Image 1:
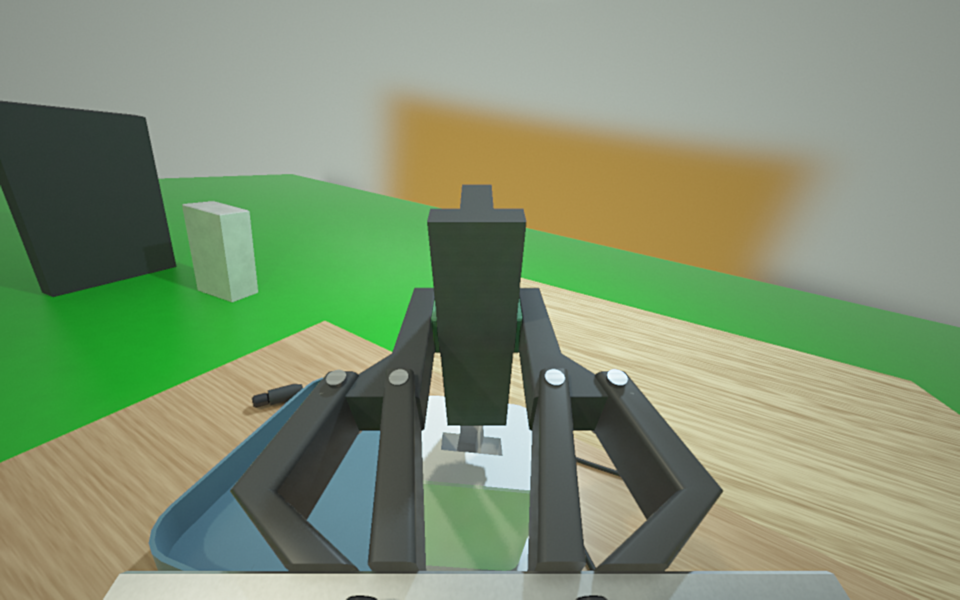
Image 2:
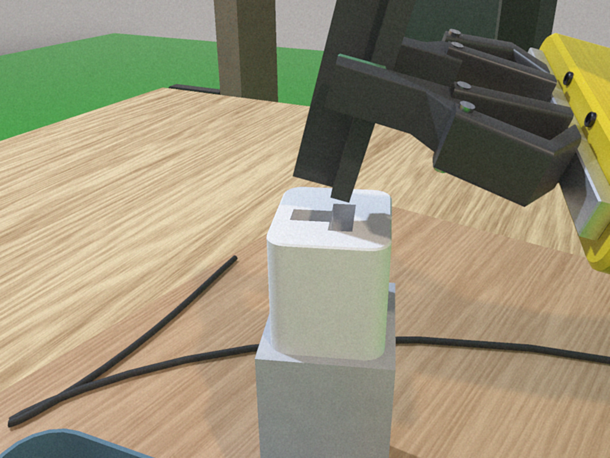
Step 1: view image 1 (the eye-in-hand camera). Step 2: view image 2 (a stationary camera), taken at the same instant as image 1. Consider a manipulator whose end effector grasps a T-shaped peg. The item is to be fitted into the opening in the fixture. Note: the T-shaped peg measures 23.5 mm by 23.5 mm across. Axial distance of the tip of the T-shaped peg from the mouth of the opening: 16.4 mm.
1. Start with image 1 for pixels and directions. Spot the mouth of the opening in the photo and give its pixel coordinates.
(471, 429)

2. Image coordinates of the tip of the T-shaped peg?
(476, 400)

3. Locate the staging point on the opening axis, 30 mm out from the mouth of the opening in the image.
(483, 374)

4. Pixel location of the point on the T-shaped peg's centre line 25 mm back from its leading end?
(476, 360)

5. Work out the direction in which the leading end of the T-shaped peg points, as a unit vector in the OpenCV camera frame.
[0.00, 0.78, 0.63]

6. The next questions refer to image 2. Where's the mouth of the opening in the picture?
(322, 216)

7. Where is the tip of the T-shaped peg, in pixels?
(323, 178)

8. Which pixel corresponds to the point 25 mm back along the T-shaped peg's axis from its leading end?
(339, 122)

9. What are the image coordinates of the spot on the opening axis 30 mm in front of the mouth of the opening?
(323, 145)

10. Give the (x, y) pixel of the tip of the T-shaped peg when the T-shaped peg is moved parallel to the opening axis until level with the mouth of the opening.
(322, 216)

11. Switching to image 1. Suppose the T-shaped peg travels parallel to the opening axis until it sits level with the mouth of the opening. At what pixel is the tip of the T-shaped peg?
(470, 429)

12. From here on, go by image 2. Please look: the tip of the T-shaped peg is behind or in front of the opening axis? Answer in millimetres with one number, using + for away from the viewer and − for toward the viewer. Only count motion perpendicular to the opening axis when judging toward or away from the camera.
-0.4

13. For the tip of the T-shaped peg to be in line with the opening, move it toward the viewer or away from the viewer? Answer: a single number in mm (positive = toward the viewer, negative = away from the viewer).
-0.4

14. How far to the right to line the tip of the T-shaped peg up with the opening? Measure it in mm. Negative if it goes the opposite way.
0.0

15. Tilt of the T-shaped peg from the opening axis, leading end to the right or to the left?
left

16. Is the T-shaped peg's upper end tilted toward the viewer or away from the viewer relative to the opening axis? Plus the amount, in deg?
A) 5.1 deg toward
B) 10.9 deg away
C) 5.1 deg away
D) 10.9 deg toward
D

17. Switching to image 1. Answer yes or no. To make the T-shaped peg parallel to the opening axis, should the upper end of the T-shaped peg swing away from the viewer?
yes
